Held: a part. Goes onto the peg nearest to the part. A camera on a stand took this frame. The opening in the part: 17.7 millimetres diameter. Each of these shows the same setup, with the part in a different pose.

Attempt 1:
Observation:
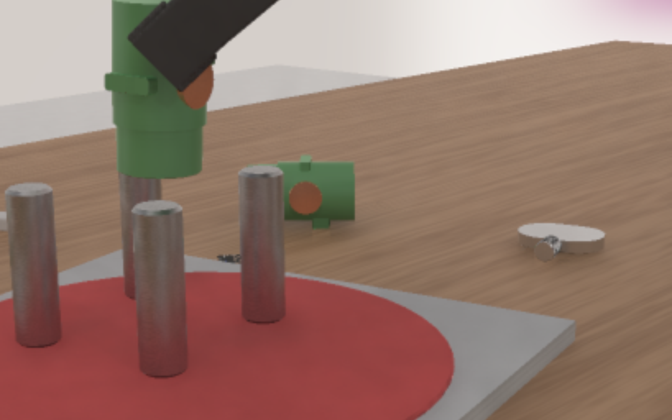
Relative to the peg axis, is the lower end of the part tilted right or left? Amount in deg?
3° left
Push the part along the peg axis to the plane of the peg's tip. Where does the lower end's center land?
(161, 204)
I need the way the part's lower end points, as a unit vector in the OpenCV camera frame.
[-0.02, 0.97, 0.26]

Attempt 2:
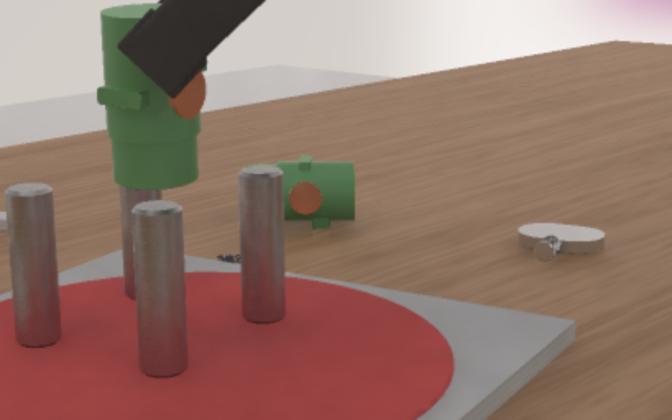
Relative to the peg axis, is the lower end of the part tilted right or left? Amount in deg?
0°
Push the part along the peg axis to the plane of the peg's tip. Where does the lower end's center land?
(157, 203)
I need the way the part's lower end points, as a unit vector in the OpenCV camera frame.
[0.02, 0.95, 0.31]

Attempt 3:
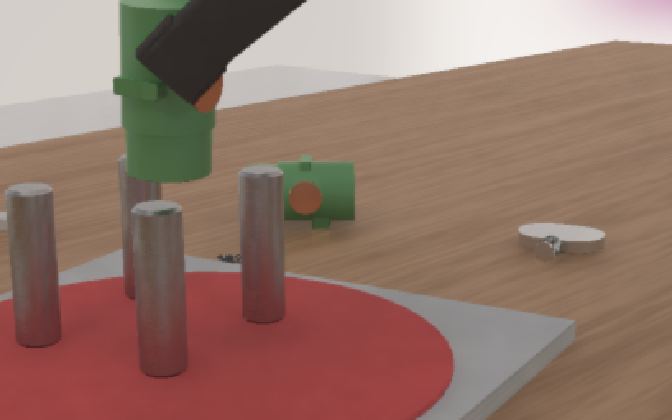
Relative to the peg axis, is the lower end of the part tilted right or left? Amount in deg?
2° left
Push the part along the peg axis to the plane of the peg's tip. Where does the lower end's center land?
(170, 205)
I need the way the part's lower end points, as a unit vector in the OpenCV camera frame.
[-0.02, 0.95, 0.31]

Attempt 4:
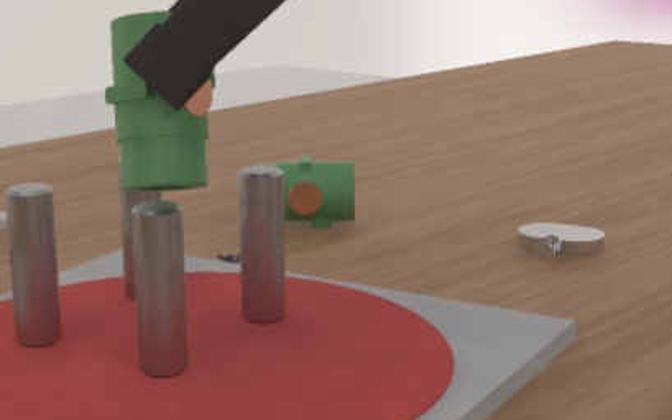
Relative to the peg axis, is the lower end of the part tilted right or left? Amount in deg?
1° right
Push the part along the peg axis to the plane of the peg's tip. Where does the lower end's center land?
(166, 205)
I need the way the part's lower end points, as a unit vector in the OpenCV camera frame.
[0.06, 1.00, -0.06]

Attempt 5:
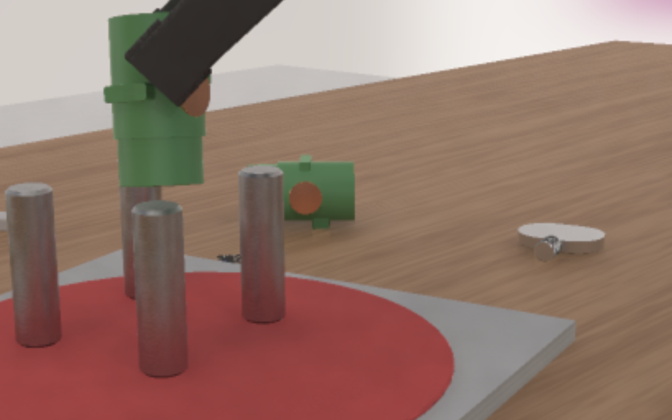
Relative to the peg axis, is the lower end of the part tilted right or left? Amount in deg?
0°
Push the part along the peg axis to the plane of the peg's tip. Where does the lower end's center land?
(162, 202)
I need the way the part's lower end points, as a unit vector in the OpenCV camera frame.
[0.04, 1.00, 0.05]

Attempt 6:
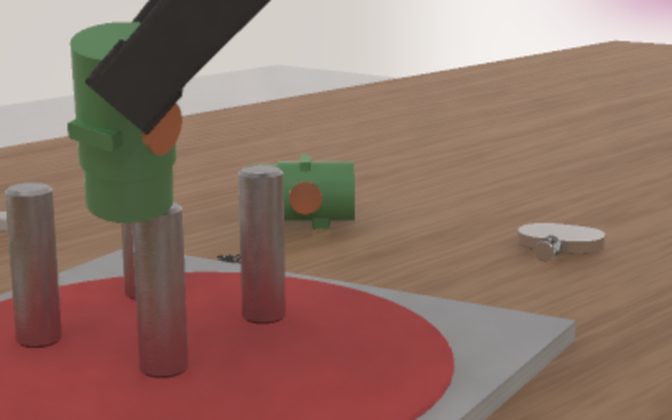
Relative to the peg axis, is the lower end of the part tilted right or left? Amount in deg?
0°
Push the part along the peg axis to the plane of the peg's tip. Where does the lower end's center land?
(130, 213)
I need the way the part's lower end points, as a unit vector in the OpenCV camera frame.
[0.00, 0.86, 0.50]

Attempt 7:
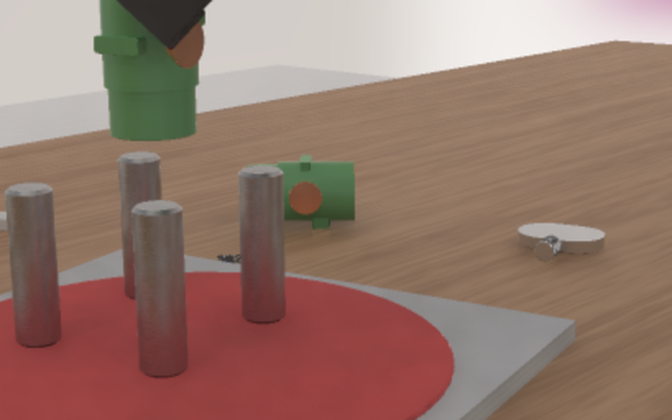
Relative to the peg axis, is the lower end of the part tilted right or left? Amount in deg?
0°
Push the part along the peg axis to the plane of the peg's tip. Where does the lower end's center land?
(156, 205)
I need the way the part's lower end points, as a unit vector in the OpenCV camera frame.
[0.02, 0.97, 0.24]

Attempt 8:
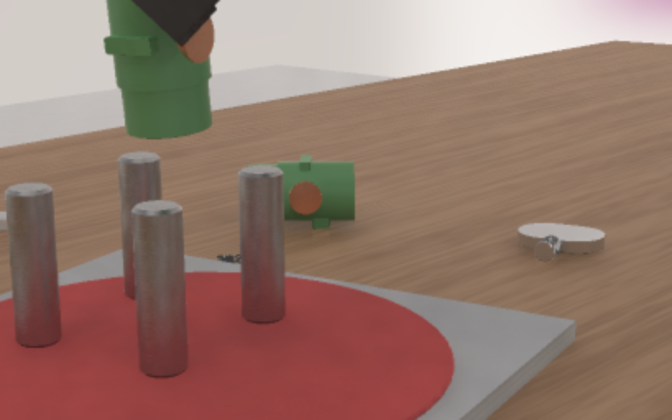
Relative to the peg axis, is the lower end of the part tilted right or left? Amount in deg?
4° right
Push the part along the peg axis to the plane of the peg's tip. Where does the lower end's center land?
(172, 204)
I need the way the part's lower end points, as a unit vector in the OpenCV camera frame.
[0.09, 0.95, 0.31]
